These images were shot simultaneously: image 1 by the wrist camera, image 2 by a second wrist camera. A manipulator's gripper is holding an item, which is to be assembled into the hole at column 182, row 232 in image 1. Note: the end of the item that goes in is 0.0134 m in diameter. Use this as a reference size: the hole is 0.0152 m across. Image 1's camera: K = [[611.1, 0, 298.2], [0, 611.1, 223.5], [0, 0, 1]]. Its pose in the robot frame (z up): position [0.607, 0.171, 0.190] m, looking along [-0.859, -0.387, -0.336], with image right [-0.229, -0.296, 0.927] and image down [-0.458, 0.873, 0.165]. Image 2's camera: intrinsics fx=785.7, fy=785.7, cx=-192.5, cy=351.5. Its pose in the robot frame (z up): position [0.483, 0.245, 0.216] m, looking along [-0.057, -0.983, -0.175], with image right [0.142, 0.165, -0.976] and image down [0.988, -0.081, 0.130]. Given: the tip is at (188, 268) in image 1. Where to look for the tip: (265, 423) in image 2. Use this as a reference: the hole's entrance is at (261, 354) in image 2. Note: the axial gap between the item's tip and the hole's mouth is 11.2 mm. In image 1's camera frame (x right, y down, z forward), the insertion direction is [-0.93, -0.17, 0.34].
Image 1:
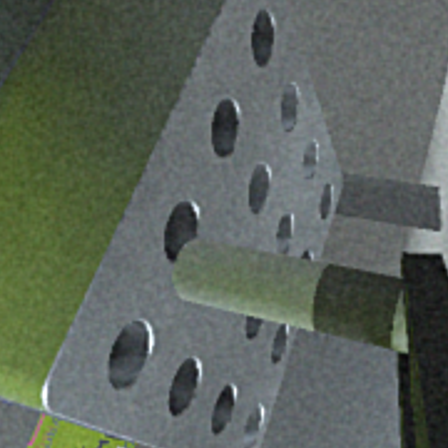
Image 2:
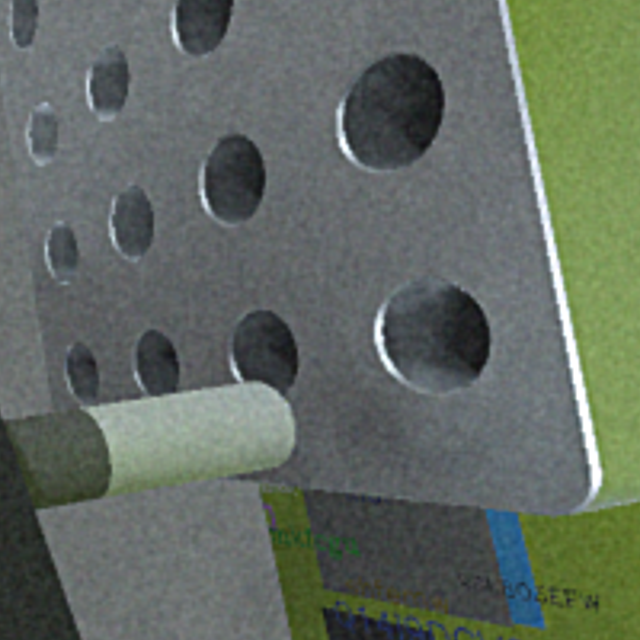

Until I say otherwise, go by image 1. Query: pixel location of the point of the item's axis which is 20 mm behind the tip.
(274, 286)

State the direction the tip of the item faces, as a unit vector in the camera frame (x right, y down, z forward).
[-0.93, -0.17, 0.34]

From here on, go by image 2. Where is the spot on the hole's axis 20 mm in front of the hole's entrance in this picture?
(157, 369)

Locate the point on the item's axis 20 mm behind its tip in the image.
(149, 443)

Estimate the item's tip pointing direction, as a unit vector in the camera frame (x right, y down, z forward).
[0.98, -0.13, 0.17]

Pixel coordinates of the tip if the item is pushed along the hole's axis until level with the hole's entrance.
(327, 413)

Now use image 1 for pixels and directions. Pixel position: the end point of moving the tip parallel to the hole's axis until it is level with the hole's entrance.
(144, 258)

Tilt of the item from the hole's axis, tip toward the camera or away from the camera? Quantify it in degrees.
0 degrees

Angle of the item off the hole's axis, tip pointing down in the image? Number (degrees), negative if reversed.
0

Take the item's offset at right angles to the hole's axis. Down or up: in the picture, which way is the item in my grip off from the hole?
down

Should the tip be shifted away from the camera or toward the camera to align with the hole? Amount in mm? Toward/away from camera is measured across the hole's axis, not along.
away, 13.7 mm

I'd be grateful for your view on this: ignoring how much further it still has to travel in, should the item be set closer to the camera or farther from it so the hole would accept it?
farther
